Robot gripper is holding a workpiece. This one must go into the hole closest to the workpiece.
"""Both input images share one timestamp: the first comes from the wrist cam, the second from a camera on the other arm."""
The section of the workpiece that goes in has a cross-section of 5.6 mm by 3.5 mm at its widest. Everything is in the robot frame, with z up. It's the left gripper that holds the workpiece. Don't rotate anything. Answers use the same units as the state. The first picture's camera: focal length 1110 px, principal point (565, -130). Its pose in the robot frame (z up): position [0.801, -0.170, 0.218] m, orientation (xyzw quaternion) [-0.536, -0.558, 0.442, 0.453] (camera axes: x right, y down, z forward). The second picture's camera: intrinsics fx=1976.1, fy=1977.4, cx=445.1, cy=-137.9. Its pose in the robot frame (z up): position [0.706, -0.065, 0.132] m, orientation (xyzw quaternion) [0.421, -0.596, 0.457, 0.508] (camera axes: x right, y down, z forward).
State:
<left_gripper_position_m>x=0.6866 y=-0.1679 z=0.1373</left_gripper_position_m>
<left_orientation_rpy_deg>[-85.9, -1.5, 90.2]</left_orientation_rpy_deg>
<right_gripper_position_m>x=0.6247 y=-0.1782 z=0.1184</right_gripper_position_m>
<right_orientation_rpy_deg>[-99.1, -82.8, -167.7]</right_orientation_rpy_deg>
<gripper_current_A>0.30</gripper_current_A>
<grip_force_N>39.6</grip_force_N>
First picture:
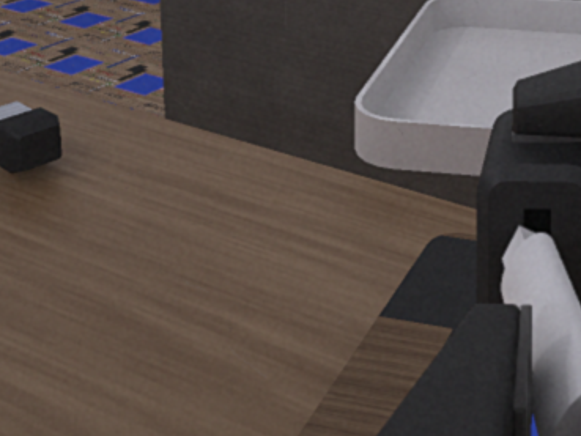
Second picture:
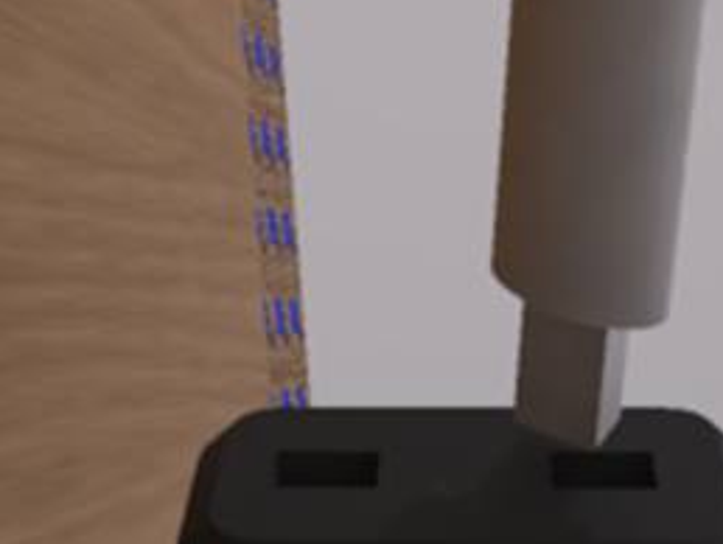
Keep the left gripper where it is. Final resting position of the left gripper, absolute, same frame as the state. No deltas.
x=0.6866 y=-0.1679 z=0.1373
